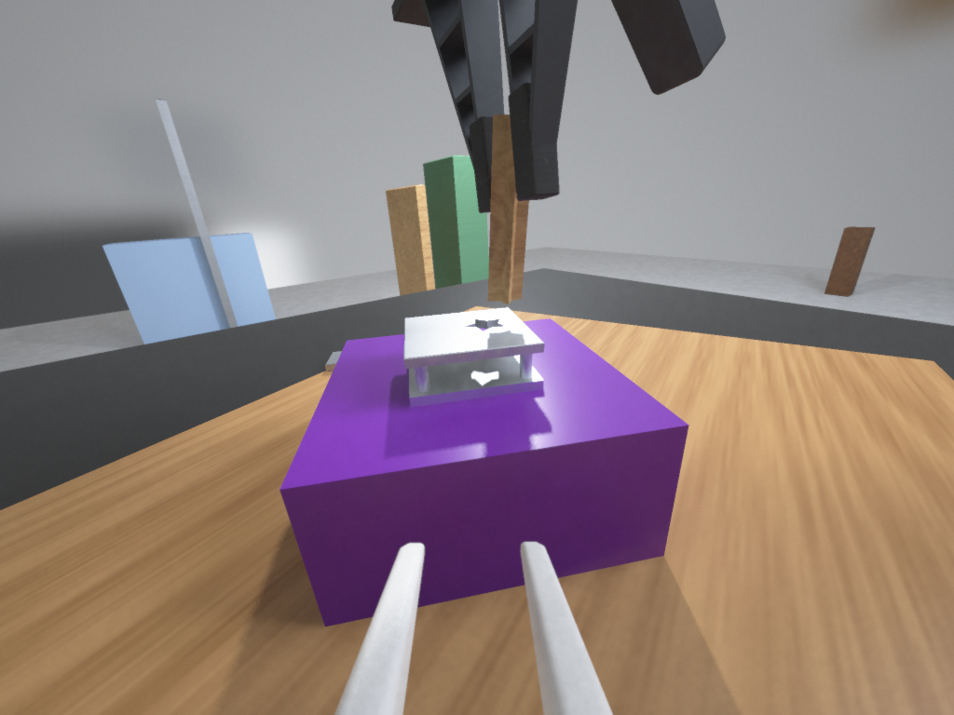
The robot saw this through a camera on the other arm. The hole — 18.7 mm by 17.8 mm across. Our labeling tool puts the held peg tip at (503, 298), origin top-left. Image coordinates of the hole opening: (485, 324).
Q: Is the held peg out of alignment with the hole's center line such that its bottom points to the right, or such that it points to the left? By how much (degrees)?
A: 4 degrees left

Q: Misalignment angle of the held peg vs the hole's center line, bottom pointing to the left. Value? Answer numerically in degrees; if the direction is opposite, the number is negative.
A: 4

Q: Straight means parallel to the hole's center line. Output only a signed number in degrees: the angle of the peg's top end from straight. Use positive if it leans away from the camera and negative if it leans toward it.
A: -7

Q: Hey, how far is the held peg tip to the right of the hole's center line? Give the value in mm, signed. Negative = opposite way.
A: 8

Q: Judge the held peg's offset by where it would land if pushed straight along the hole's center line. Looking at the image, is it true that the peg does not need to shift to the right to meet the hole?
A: Yes

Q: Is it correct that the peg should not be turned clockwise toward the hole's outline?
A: No

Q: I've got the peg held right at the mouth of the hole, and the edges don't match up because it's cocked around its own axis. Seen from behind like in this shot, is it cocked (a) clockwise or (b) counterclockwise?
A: b

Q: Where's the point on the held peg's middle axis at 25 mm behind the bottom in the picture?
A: (506, 238)

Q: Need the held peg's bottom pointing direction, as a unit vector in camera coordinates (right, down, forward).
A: [-0.01, 0.87, 0.49]

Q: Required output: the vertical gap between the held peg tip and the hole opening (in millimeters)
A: 11

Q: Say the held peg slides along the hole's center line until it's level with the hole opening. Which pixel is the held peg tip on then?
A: (504, 322)

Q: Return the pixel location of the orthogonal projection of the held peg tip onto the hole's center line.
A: (484, 300)
